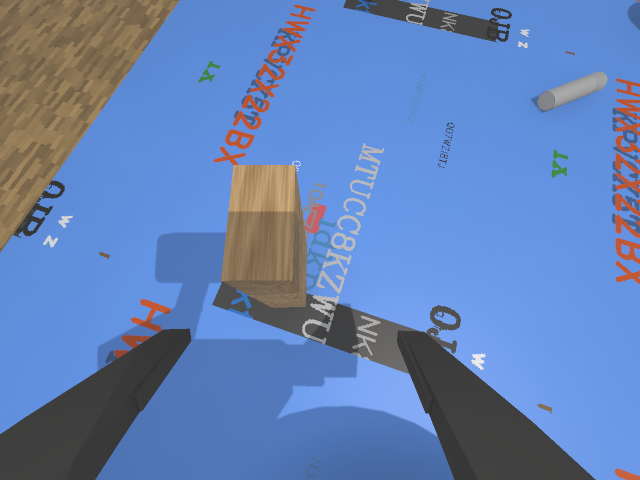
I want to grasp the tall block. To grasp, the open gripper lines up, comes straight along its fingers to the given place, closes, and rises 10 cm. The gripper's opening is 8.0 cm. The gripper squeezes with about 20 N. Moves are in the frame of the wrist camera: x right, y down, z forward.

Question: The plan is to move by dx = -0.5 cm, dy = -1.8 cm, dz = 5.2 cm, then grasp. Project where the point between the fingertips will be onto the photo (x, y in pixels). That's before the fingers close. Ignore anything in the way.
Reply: (293, 272)

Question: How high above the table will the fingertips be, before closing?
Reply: 2.2 cm

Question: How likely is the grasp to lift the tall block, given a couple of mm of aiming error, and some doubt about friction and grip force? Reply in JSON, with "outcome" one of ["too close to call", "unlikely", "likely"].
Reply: {"outcome": "likely"}

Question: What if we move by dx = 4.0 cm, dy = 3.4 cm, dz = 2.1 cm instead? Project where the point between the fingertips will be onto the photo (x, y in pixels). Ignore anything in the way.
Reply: (384, 393)

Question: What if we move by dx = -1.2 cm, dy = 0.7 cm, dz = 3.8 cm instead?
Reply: (276, 324)

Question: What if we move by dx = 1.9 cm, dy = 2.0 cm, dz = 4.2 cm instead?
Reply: (337, 346)
